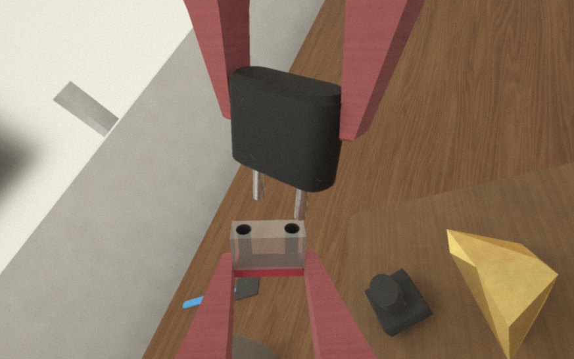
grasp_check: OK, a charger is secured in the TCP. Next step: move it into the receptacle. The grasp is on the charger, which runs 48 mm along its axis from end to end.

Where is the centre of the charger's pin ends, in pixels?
(278, 207)

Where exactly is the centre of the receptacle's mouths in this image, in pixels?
(267, 228)

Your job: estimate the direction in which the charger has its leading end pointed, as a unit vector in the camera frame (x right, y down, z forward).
[-0.04, 0.82, 0.57]

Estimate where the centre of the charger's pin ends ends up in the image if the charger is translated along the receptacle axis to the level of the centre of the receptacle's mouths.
(278, 227)

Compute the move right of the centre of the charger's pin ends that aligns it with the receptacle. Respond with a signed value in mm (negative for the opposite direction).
-4.4

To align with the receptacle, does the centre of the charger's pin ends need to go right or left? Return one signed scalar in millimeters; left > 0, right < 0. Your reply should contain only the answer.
4.4

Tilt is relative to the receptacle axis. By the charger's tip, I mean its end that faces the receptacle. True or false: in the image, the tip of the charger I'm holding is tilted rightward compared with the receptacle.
False

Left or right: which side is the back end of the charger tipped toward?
Right

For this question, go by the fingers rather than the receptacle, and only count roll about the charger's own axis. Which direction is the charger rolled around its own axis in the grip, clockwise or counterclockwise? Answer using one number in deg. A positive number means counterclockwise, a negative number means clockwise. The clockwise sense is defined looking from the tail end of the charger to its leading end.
0

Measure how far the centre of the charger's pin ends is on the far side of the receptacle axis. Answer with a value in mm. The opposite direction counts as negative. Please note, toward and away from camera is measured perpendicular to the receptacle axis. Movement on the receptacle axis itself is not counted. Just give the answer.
0.8

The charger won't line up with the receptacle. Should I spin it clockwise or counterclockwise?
Spin it 36° counterclockwise.

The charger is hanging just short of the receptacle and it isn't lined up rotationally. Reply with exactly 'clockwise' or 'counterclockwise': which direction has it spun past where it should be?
clockwise

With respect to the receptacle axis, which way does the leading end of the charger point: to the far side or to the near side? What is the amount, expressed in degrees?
0°
